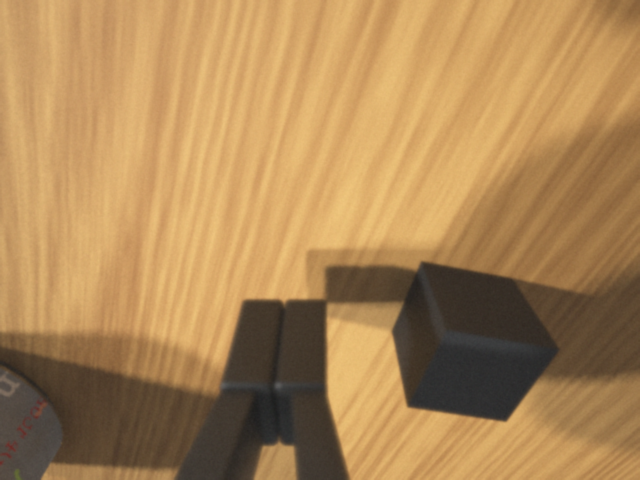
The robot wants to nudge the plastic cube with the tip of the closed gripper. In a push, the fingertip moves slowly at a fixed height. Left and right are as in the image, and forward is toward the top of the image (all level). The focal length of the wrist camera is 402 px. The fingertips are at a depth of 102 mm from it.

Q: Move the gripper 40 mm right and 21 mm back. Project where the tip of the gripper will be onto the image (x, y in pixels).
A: (434, 384)

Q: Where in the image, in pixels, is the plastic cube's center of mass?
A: (462, 339)

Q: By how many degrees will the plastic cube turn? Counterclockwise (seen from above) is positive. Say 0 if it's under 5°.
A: 25

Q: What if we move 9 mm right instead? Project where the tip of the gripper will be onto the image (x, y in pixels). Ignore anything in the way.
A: (322, 328)

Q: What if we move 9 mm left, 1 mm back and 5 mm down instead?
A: (255, 316)

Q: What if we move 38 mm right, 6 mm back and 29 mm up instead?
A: (466, 456)

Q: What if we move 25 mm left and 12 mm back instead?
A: (195, 361)

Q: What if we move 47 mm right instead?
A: (472, 329)

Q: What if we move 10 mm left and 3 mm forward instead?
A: (246, 318)
